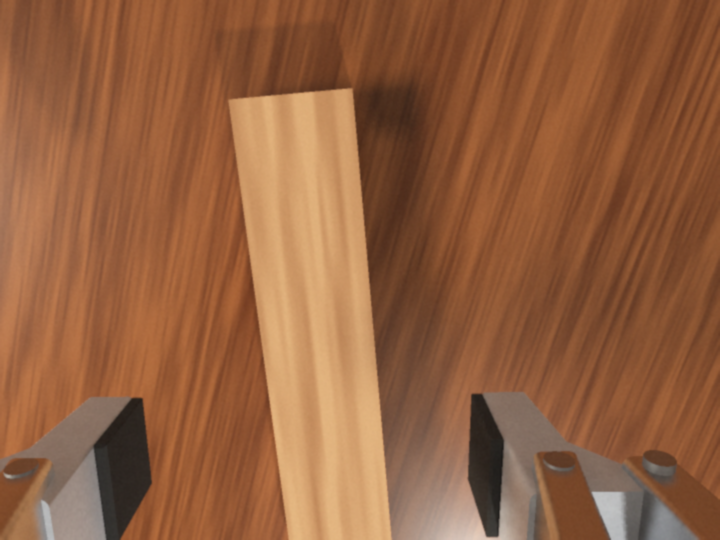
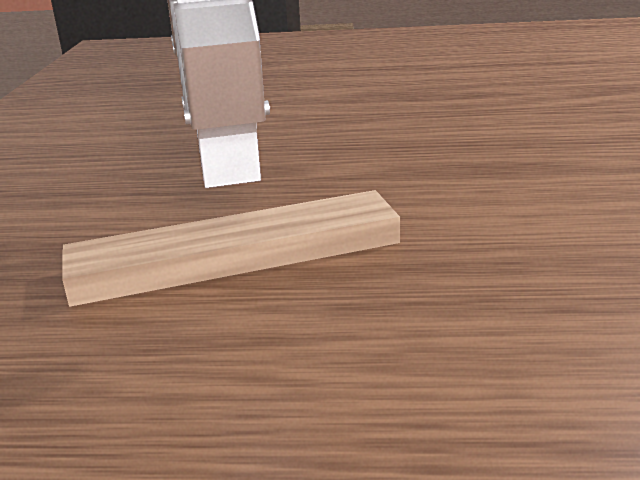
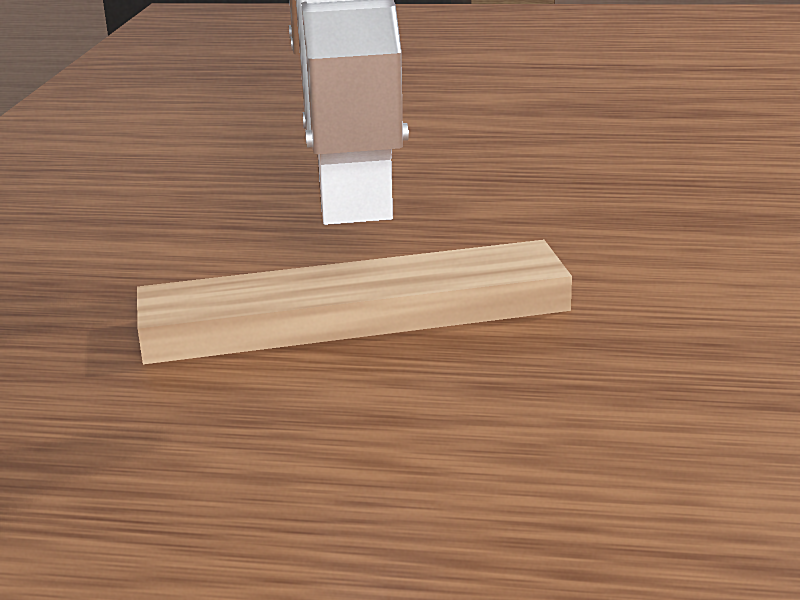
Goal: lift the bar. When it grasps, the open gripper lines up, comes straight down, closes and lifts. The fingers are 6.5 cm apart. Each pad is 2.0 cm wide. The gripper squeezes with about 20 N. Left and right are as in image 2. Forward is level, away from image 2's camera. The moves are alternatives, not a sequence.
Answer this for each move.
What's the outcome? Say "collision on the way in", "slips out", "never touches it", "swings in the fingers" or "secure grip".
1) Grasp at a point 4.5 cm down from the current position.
secure grip
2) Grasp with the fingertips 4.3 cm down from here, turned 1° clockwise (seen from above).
secure grip
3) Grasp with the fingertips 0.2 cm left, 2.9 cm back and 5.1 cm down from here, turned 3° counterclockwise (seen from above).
collision on the way in
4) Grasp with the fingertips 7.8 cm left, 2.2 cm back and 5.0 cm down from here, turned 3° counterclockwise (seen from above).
never touches it
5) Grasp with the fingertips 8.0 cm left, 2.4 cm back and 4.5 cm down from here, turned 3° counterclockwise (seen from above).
never touches it
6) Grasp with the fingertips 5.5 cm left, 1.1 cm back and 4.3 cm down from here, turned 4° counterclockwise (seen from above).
secure grip
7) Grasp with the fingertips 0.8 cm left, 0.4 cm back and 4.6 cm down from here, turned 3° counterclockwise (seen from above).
secure grip
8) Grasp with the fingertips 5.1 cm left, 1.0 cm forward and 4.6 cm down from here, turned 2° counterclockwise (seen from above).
collision on the way in
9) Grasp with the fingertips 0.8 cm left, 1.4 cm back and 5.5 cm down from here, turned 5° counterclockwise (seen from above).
collision on the way in
